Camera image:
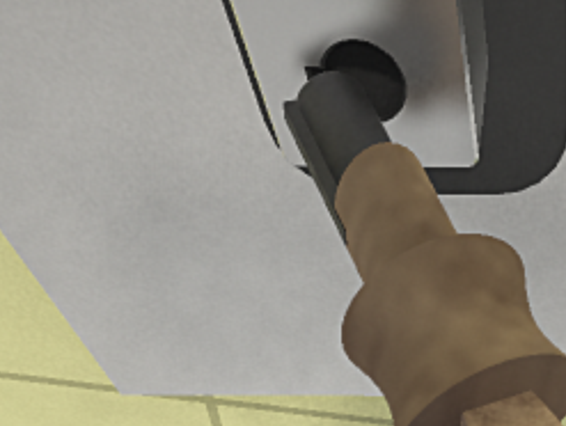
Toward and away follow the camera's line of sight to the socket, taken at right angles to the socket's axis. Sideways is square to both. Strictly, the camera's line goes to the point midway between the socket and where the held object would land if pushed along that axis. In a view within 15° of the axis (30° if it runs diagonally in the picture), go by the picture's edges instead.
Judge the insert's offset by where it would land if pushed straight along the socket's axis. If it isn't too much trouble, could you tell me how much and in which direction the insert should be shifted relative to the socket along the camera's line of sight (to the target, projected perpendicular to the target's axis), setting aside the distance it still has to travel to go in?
2.2 mm toward the camera

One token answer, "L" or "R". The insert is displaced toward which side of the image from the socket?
L

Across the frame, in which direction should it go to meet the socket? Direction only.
right

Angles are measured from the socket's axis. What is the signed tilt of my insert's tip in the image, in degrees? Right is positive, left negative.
-30°

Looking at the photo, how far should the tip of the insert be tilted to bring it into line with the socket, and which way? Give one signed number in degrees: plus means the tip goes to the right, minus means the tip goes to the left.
30°

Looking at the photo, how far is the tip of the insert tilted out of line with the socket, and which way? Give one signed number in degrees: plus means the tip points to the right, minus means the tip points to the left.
-30°

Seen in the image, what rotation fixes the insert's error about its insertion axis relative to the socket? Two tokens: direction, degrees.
anticlockwise 10

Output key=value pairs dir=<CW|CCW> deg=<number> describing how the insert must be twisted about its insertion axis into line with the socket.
dir=CCW deg=10
